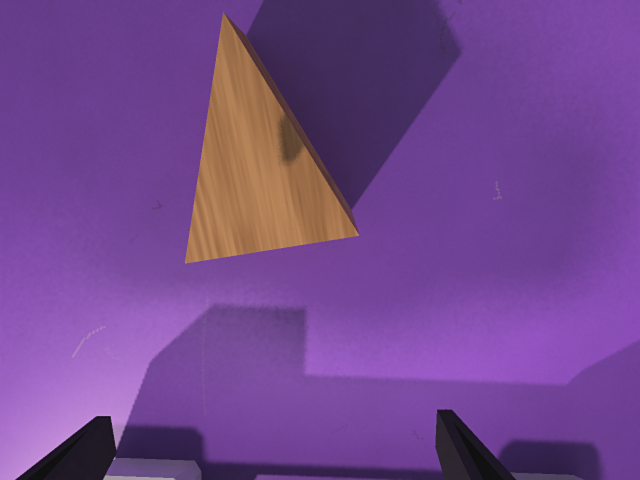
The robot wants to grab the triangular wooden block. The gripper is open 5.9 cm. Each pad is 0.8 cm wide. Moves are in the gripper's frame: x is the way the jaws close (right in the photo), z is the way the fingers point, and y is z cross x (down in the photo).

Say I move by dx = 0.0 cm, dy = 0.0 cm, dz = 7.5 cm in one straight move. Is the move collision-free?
No

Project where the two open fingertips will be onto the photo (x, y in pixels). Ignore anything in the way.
(209, 286) and (383, 282)

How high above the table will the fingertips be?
-1.2 cm
